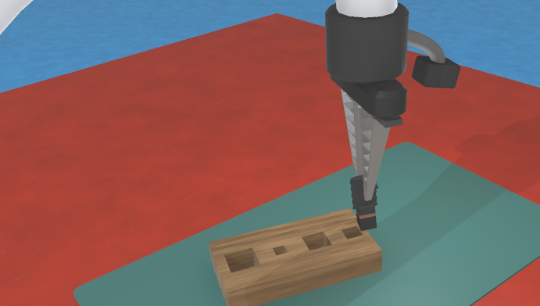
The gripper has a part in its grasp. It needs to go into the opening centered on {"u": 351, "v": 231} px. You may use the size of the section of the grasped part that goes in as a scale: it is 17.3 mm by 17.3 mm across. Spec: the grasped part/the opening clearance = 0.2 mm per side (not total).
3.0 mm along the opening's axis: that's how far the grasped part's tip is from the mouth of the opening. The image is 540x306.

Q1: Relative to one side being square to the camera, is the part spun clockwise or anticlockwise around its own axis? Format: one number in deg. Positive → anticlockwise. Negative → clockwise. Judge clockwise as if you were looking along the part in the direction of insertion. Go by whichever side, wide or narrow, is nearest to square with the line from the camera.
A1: 11
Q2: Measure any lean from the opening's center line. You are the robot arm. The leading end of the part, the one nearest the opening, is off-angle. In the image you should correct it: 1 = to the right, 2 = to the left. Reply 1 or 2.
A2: 2
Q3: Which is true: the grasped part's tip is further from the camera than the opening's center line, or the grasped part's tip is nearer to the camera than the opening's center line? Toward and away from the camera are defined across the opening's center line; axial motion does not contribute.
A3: Further
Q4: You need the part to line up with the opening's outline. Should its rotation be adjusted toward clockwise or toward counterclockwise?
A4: It should be adjusted toward counterclockwise.
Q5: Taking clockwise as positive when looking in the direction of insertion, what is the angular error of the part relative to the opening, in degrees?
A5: 11°
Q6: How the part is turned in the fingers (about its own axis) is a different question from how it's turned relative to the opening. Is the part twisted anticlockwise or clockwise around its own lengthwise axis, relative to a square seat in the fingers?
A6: Clockwise
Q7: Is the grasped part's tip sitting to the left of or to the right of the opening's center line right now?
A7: Right
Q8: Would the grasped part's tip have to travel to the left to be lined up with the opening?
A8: Yes
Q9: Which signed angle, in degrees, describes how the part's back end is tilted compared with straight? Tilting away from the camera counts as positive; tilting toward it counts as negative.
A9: +3°
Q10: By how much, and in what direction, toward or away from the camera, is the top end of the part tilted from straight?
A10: 3° away from the camera
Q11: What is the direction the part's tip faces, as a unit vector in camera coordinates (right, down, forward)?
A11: [0.12, 0.91, 0.41]
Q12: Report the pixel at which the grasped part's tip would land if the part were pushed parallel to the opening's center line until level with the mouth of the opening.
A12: [366, 227]
